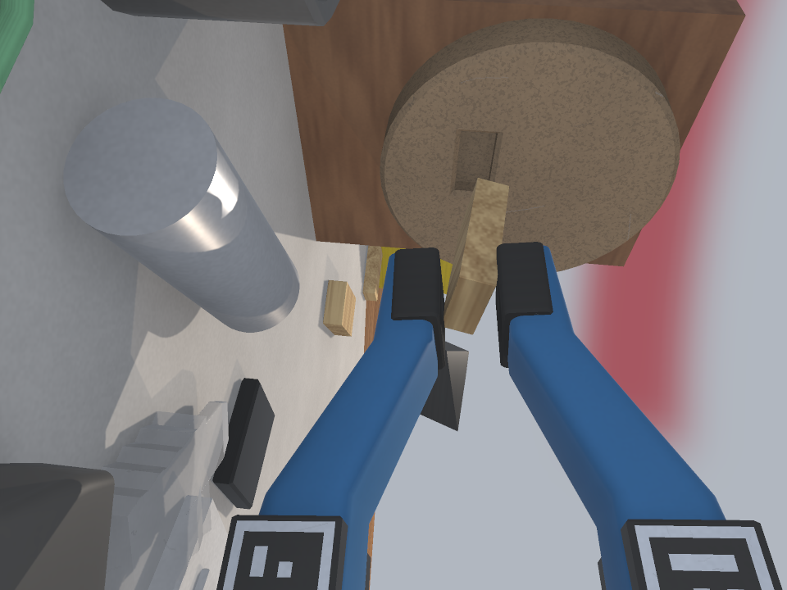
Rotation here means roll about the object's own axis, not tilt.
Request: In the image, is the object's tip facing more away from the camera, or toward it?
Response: Away
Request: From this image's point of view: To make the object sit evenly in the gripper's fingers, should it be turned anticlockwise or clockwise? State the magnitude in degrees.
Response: Anticlockwise, 16°
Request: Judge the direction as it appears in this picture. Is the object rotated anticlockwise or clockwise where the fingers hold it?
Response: Clockwise
